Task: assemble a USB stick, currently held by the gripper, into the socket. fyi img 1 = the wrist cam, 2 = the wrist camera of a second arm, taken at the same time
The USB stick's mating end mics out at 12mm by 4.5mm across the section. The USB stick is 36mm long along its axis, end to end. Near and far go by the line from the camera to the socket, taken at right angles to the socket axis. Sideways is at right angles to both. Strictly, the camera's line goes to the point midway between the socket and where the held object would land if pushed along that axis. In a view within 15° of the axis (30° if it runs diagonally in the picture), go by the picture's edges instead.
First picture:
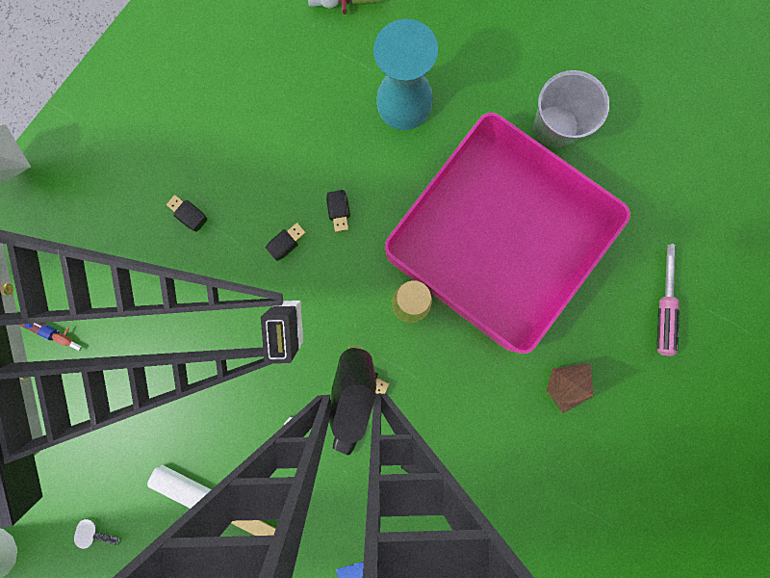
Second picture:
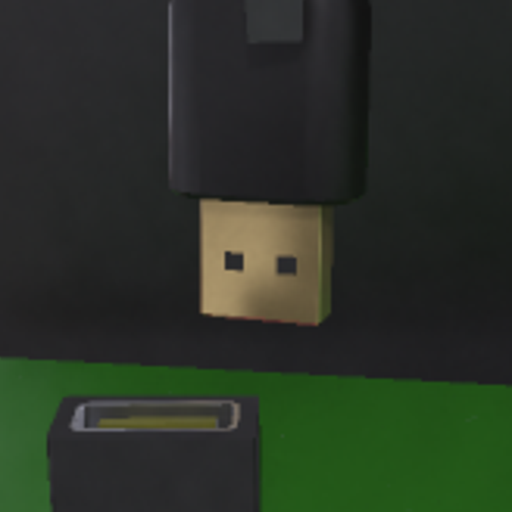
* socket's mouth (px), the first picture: x=276, y=339
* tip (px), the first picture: x=351, y=362
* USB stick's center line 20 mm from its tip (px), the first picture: x=352, y=387
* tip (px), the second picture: x=266, y=315
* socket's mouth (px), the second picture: x=156, y=416
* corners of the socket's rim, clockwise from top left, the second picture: x=83, y=405, x=234, y=404, x=232, y=428, x=74, y=429
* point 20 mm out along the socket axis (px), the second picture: x=146, y=178
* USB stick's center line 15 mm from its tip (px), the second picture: x=267, y=164
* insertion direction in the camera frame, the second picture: [0.02, 0.95, 0.30]
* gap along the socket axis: 0 mm
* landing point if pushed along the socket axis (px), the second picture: x=266, y=318
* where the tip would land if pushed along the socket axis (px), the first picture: x=351, y=361

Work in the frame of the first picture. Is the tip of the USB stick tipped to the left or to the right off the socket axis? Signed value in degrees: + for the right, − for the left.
-5

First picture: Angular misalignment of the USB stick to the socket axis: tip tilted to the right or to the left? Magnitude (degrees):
5 degrees left

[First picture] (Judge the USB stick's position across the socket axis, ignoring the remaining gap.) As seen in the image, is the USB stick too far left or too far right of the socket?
Too far right

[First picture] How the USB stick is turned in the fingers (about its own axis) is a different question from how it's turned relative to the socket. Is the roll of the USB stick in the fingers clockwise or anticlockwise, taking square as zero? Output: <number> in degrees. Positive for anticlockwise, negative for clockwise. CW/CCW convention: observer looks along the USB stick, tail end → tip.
-16

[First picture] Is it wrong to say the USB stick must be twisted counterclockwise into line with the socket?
No

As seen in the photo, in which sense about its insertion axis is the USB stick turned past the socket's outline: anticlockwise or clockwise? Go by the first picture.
clockwise

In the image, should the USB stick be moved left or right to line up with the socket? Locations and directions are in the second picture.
Left

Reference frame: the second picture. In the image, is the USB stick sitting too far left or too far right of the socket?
Right
